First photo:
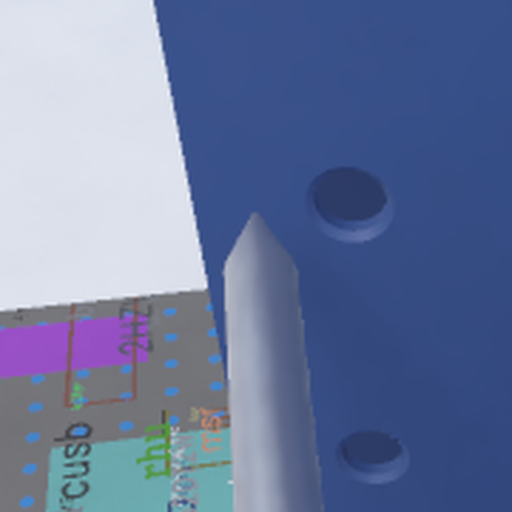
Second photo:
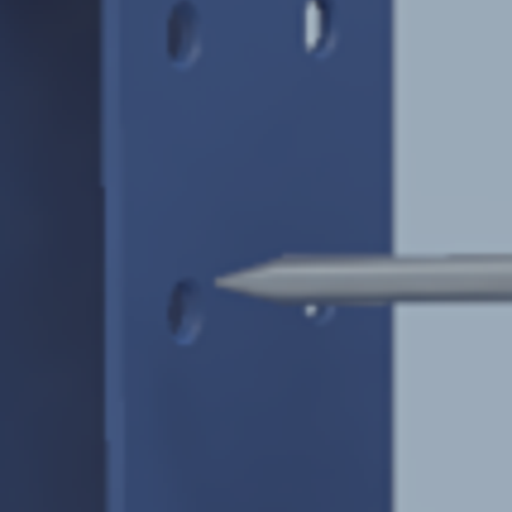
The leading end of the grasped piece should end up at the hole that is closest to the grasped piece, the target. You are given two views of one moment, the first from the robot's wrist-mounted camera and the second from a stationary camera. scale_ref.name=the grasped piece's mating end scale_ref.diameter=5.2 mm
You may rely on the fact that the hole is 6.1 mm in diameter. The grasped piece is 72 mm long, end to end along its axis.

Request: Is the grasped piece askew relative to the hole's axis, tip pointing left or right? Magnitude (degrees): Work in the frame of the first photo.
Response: Left, 9.6°
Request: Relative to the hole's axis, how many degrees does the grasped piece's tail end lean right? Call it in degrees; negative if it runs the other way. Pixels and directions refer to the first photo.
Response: +9.6
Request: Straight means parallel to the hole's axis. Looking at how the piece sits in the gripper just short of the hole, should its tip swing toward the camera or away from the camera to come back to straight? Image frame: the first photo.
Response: Its tip should swing 5.0° toward the camera.
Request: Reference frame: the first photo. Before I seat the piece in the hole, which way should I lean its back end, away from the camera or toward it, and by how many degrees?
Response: Away from the camera, by 5.0 degrees.
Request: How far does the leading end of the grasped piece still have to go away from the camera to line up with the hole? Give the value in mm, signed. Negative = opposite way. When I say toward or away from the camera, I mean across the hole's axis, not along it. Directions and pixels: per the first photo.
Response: +2.1
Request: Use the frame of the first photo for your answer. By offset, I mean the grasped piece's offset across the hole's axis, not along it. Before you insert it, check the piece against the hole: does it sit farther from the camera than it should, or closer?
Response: Closer
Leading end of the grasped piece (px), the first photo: [256, 217]
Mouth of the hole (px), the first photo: [349, 205]
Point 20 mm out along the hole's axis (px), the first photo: [325, 358]
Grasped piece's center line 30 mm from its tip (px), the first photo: [276, 474]
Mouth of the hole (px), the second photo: [186, 311]
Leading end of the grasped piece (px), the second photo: [215, 282]
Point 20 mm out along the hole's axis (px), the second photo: [343, 319]
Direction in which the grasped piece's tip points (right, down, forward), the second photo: [-0.94, -0.04, 0.33]
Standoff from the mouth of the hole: 7.6 mm
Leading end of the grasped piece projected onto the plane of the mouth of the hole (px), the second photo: [155, 279]
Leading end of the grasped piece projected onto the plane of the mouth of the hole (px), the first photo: [269, 164]
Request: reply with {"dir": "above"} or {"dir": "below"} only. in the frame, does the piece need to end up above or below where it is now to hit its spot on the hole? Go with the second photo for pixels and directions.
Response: {"dir": "below"}
